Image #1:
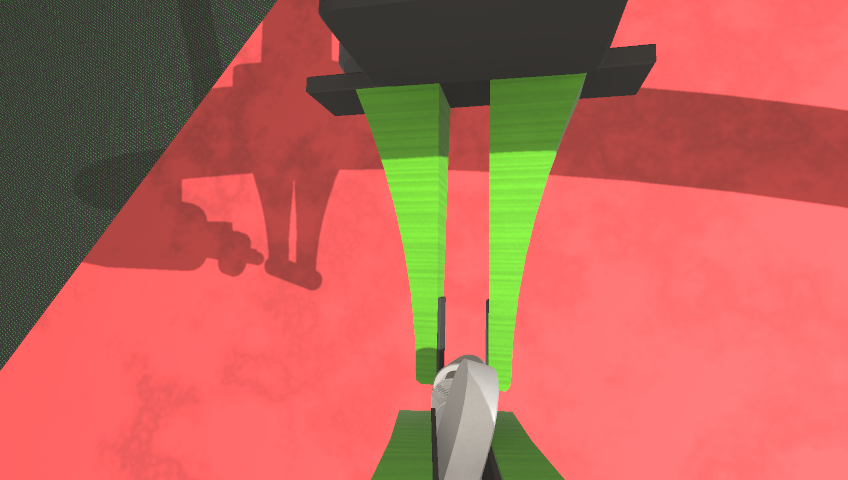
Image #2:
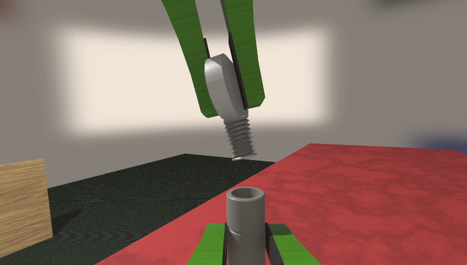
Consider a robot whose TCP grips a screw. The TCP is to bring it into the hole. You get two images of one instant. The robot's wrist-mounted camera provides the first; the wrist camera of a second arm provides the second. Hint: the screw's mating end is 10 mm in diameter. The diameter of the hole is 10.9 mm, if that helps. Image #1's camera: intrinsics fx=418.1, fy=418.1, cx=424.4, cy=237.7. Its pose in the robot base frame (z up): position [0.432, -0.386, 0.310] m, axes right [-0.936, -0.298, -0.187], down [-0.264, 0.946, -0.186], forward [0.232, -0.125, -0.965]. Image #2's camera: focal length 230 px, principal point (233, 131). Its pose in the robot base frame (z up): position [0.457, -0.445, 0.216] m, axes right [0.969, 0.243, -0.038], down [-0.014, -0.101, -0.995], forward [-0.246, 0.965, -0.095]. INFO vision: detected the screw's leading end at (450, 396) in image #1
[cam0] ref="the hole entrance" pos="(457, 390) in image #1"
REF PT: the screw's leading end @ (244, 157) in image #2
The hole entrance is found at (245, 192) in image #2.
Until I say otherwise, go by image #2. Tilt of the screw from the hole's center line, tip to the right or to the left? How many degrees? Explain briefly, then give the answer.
Tip at (244, 157)
30 mm back along its center line: (226, 80)
If it were straight, that would be at (243, 75)
The difference has a component of 17.5 px to the left
At about 2.71 px/mm, that's 17.5 / 2.71 = 6.5 mm
Its tail end leans asin(6.5 / 30) = 13° that way, so its tip points to the right
Answer: 13° right

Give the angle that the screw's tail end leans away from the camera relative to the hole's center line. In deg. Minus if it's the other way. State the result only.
9
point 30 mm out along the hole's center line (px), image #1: (438, 412)
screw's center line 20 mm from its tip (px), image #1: (455, 431)
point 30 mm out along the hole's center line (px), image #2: (244, 113)
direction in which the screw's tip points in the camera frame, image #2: [0.23, 0.97, -0.07]
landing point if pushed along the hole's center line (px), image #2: (245, 193)
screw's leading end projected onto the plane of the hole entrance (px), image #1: (457, 388)
